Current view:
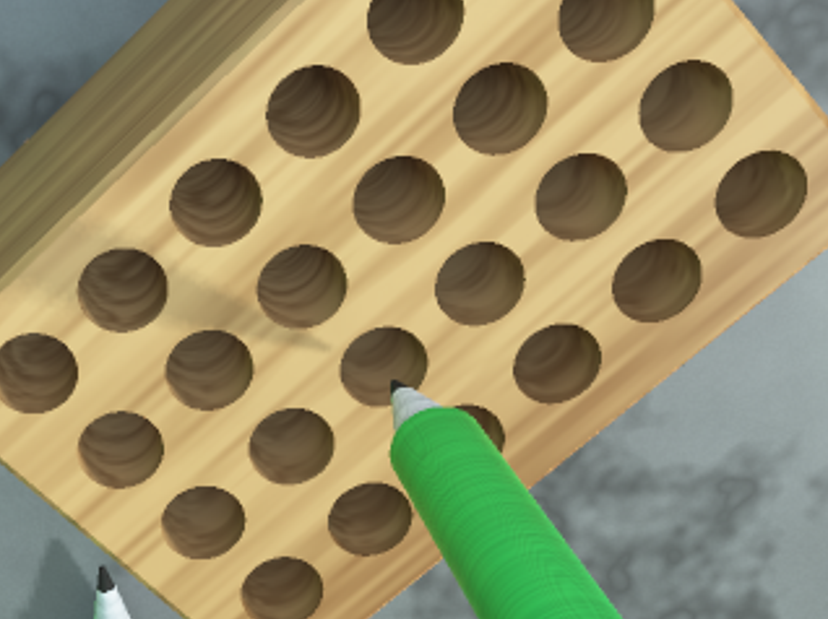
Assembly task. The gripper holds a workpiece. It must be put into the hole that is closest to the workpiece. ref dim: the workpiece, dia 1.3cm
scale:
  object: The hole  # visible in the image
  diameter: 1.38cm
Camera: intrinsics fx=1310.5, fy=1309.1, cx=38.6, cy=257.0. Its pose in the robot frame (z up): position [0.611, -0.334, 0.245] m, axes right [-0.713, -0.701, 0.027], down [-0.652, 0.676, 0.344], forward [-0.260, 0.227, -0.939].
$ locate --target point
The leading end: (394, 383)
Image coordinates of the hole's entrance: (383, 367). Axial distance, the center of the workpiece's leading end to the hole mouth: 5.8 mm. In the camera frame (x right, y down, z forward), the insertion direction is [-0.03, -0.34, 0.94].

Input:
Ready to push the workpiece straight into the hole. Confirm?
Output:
Yes. It's lined up and straight, so slide it straight in.
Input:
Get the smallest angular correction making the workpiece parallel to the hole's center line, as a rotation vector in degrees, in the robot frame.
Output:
[0, 0, 0]
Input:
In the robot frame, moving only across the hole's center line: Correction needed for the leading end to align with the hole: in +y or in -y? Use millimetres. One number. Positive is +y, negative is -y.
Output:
0.0
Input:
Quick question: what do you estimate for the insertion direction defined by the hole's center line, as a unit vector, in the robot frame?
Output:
[0.00, 0.00, -1.00]
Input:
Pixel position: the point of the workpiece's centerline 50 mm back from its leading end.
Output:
(516, 572)
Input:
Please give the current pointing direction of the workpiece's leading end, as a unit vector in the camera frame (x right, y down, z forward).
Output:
[-0.03, -0.34, 0.94]
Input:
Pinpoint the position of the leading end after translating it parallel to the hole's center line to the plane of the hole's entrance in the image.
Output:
(383, 367)
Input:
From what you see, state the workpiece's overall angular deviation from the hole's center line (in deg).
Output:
0°
